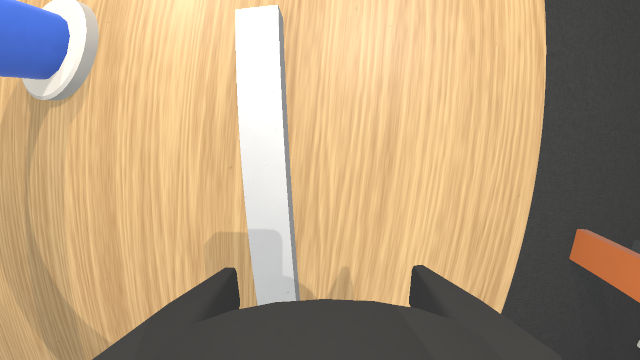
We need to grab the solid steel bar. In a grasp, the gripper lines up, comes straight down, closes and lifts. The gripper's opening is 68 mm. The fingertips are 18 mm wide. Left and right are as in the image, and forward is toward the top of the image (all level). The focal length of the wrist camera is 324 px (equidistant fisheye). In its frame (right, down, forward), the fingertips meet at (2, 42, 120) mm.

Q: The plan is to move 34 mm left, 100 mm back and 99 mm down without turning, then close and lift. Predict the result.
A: It swings in the fingers, since they grip too far from its center of mass.

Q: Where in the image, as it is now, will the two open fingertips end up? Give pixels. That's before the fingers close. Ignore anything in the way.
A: (238, 334) and (322, 337)

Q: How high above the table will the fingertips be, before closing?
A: 8 mm

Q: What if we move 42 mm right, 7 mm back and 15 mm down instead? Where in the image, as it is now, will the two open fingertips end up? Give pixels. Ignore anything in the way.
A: (342, 287) and (483, 277)

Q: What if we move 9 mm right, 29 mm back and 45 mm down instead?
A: (277, 294) and (400, 291)

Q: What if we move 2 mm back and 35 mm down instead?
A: (255, 256) and (392, 254)

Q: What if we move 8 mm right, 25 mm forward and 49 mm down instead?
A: (272, 198) and (404, 196)

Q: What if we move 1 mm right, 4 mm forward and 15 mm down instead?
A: (247, 262) and (404, 260)

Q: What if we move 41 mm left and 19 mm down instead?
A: (167, 261) and (308, 266)

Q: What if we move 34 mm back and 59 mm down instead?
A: (266, 290) and (380, 289)

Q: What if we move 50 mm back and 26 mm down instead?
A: (259, 344) and (387, 343)
